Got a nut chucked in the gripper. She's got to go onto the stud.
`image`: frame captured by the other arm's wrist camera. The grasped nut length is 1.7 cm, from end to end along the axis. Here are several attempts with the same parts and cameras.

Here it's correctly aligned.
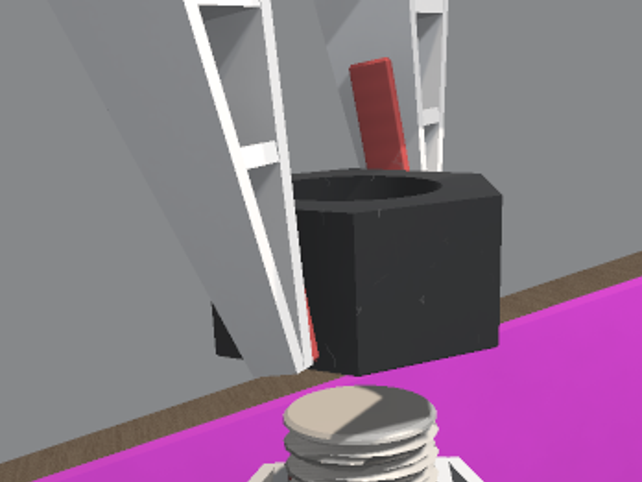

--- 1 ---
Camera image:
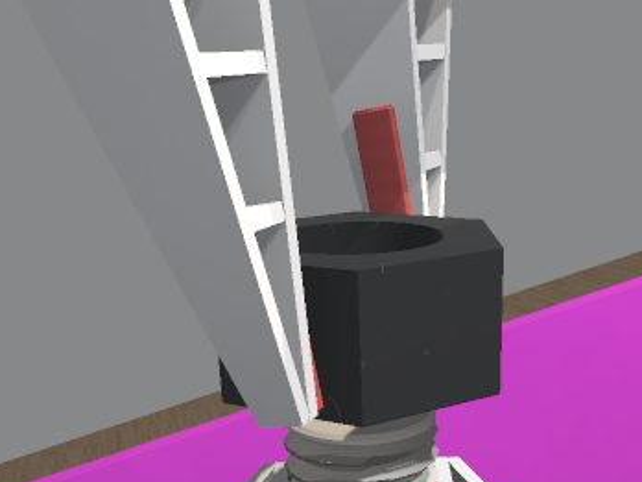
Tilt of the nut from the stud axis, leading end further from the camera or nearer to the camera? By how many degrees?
0 deg

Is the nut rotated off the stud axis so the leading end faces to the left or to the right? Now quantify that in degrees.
0 deg
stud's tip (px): (359, 408)

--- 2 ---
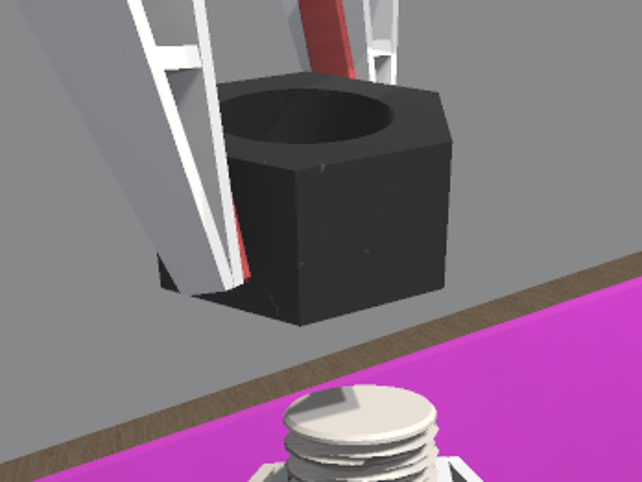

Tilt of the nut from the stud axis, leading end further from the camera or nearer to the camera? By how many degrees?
12 deg further

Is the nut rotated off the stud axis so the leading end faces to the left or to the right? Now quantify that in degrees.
2 deg left
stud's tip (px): (359, 408)

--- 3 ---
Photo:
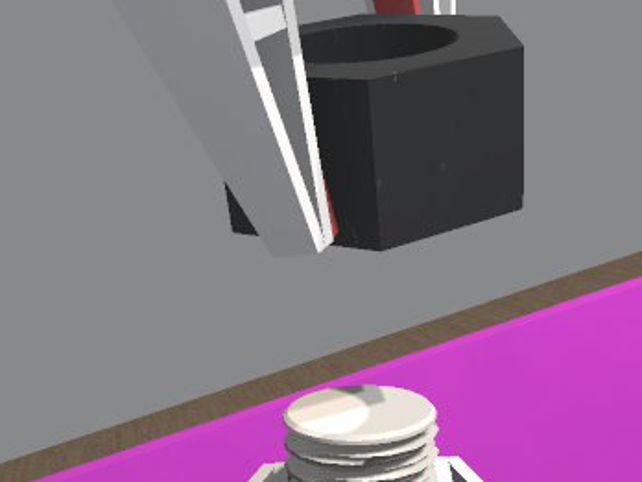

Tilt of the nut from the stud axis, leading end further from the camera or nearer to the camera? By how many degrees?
10 deg further

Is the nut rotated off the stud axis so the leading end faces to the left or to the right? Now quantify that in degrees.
3 deg right
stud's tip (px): (359, 408)

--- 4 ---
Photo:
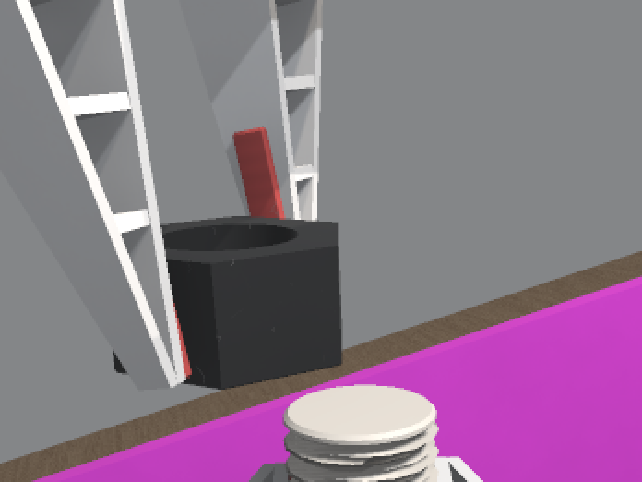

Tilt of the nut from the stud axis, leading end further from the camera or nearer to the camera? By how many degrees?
0 deg

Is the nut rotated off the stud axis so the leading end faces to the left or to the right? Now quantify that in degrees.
0 deg
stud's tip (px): (359, 408)

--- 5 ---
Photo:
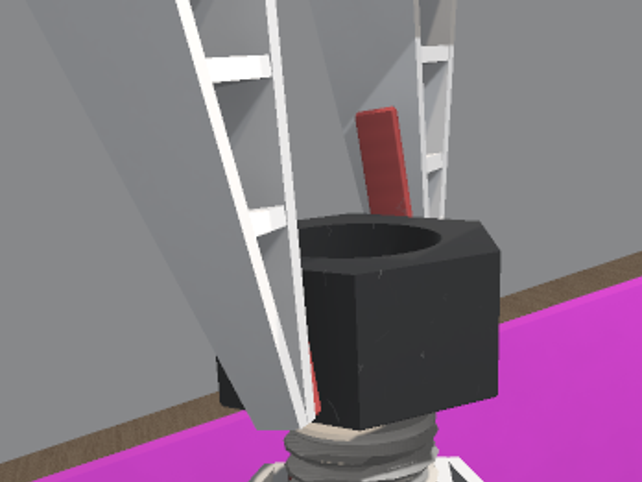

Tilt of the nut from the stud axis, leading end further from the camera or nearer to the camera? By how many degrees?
0 deg

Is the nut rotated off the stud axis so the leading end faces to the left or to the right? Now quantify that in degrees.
0 deg
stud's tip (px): (359, 408)

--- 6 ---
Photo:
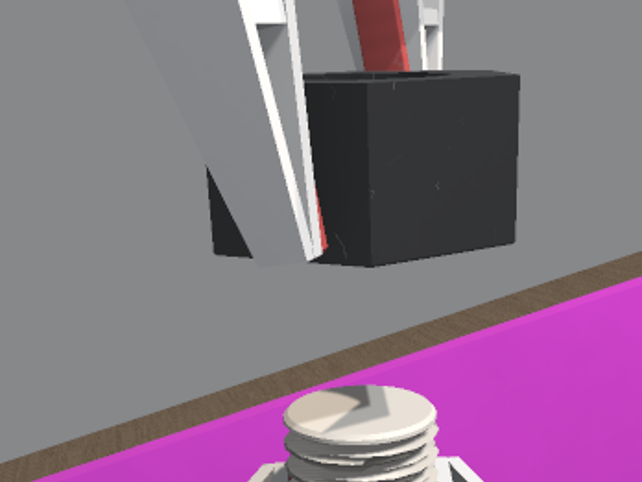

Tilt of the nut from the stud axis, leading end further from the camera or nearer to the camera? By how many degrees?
0 deg

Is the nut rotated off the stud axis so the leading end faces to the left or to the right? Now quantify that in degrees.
0 deg
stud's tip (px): (359, 408)

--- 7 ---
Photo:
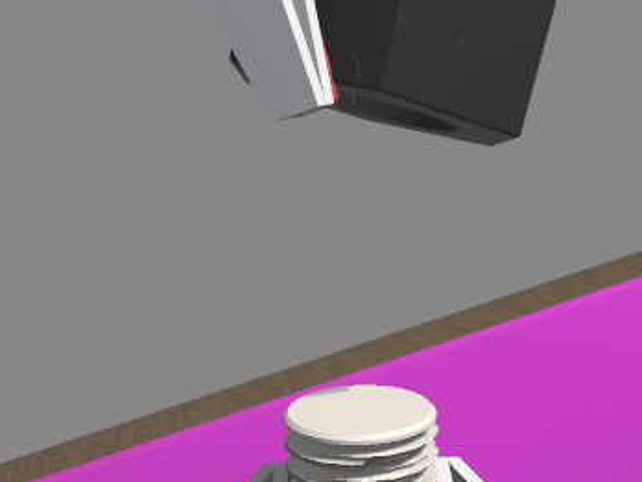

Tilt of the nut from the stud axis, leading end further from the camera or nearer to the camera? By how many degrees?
9 deg nearer

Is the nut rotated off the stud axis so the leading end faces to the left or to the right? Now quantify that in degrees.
15 deg left
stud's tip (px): (359, 408)
